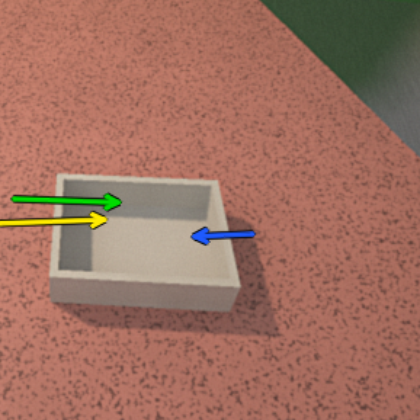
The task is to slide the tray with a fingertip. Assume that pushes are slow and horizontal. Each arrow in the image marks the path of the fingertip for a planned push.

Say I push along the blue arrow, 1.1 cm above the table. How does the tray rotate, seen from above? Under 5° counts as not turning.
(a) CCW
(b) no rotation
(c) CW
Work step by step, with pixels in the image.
The push goes from [252, 234] to [194, 236].
In the image, it goes mostly left.
The center of mass is at [137, 242].
The push's line passes through the center of mass.
Pushing left, through the center of mass, slides it with almost no turn.
Answer: b
